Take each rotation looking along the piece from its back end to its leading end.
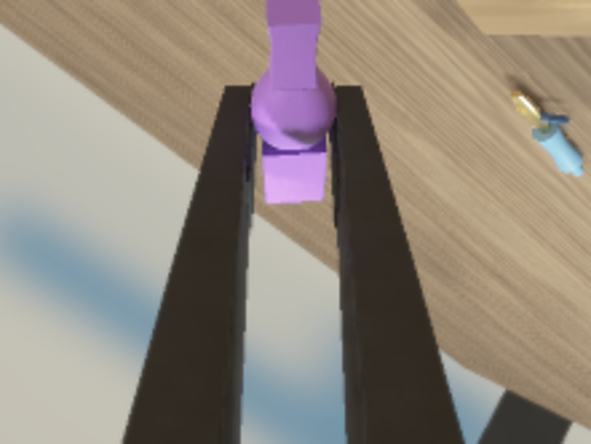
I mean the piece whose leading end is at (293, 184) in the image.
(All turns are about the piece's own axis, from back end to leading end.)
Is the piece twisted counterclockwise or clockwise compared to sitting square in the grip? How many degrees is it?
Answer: counterclockwise, 4°
